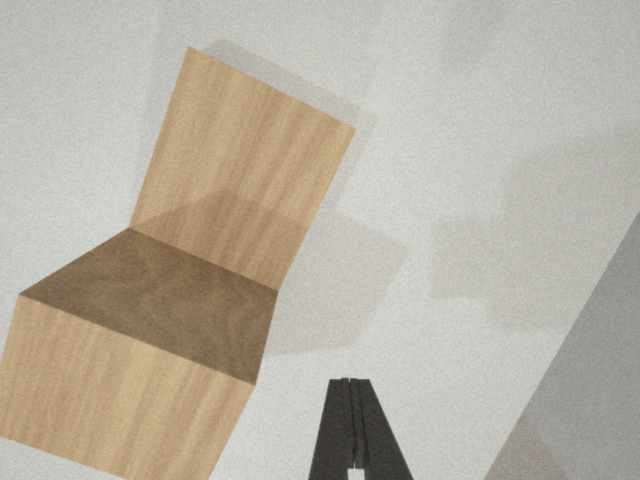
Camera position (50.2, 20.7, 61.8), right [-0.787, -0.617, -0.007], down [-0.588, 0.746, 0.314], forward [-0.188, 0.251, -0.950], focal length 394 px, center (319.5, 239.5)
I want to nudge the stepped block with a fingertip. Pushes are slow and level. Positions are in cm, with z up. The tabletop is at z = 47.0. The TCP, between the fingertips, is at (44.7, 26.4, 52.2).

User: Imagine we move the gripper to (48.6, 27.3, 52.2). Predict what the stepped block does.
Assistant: It slides, and turns counterclockwise by about 10° (seen from above).
